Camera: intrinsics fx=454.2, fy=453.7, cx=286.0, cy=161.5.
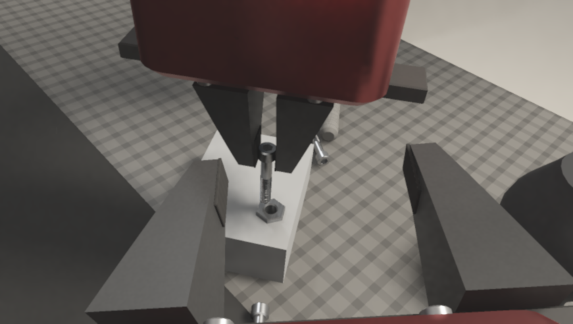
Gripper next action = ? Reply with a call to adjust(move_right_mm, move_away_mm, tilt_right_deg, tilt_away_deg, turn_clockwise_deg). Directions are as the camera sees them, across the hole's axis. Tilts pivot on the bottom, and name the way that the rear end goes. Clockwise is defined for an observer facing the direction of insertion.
adjust(2.7, -1.9, 0, 0, 0)
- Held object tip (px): (265,199)
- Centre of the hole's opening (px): (270,208)
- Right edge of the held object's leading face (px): (270,200)
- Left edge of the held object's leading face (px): (259,199)
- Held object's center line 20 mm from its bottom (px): (266,166)
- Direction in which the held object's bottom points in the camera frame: [-0.06, 0.73, 0.68]
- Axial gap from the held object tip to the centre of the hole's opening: 0.0034 m
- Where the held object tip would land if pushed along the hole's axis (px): (264,205)
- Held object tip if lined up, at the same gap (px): (271,203)
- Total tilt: 0°
